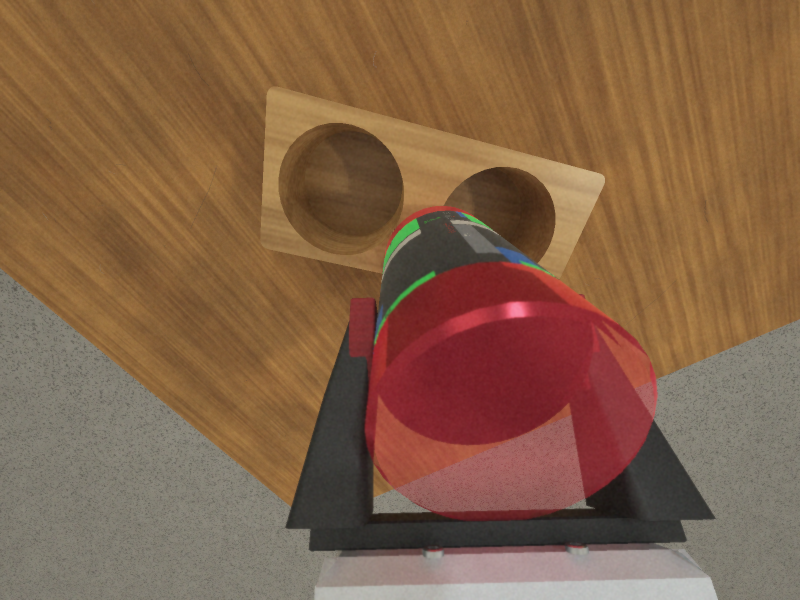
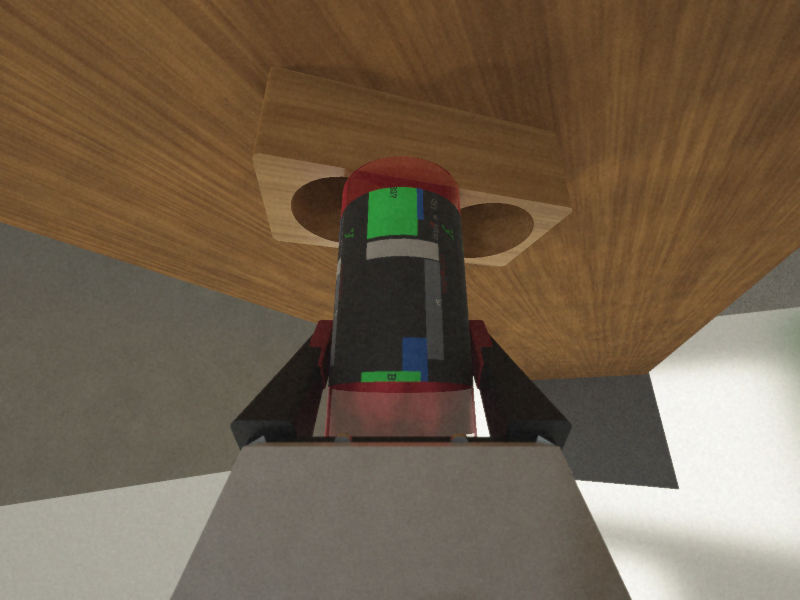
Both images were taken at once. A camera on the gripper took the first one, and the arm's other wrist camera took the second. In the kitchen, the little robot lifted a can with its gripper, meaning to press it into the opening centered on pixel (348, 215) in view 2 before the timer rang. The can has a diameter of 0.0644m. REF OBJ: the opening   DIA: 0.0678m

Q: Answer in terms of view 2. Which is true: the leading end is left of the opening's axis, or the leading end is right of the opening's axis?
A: Right
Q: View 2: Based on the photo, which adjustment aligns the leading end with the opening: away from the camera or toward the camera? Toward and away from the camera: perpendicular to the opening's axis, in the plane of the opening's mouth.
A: Away
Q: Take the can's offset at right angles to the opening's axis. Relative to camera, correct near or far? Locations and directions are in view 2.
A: Far
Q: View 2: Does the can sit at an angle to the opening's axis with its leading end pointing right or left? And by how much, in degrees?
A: 0.0 degrees
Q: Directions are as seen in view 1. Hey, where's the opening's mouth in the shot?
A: [495, 231]
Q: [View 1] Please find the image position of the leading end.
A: [438, 261]
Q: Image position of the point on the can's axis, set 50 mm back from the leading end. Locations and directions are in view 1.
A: [452, 294]
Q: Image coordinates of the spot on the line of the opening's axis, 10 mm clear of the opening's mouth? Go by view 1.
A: [500, 235]
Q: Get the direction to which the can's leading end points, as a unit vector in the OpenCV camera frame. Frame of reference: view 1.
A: [-0.01, -0.42, 0.91]
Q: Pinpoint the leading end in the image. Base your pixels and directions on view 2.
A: [401, 197]
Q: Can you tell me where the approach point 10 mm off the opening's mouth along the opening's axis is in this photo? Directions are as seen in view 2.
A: [347, 230]
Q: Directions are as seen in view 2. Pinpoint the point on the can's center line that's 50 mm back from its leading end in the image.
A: [401, 279]
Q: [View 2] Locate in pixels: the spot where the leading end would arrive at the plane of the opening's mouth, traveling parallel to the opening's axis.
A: [401, 197]
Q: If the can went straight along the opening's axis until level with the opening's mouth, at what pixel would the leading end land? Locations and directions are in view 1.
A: [438, 261]
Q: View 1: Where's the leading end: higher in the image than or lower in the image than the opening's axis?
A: Lower
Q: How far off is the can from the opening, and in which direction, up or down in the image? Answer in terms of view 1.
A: 17.8 mm down
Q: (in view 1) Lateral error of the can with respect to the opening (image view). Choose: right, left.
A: Left
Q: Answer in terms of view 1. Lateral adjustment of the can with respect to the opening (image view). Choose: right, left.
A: Right
